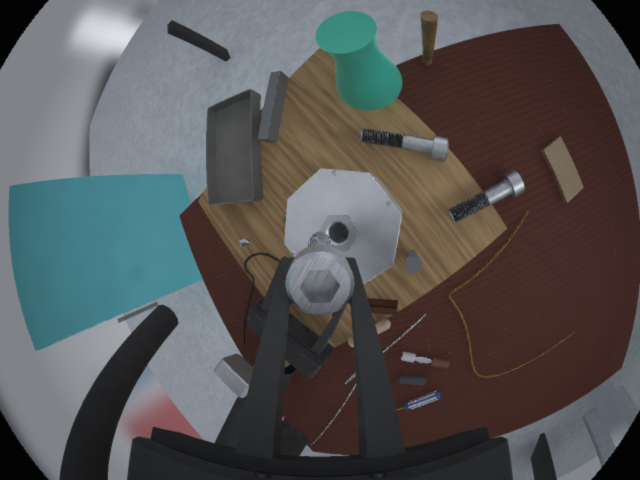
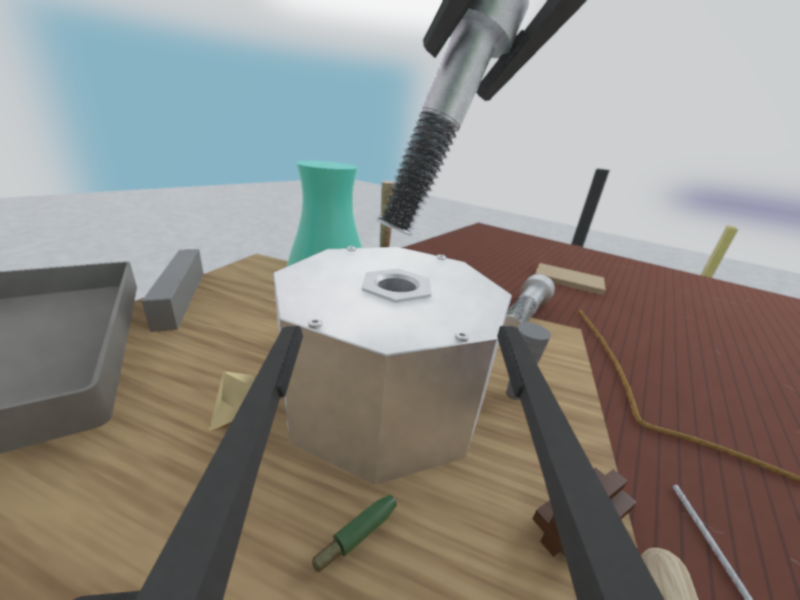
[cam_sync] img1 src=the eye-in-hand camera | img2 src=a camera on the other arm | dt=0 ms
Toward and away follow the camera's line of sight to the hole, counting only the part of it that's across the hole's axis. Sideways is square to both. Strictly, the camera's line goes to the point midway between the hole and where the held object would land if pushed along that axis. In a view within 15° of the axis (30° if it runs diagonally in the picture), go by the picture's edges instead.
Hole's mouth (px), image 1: (337, 233)
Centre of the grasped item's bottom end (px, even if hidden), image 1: (319, 242)
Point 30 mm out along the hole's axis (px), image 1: (327, 238)
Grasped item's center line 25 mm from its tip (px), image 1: (319, 248)
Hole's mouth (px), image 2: (397, 282)
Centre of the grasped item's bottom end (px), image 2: (394, 228)
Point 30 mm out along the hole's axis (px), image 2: (402, 228)
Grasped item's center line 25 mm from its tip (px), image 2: (415, 178)
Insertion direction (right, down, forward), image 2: [-0.09, 0.89, 0.45]
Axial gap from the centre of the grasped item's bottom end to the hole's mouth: 31.3 mm
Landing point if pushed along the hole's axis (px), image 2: (389, 286)
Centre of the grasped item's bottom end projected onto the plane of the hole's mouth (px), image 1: (331, 236)
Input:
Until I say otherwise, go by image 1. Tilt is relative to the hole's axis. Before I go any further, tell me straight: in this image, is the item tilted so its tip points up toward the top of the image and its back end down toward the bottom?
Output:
Yes
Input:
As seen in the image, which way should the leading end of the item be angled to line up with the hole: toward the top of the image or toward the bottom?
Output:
bottom
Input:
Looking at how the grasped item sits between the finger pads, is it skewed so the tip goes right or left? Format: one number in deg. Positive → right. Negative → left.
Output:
0.0
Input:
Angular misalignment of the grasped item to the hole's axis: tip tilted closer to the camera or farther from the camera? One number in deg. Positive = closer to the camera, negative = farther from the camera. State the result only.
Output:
-19.8
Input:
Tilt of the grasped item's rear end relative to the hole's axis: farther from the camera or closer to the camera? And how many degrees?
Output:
19.8° closer
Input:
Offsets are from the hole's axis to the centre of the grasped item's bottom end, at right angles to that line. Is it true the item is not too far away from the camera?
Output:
No
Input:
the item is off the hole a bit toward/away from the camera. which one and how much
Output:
away, 7.8 mm
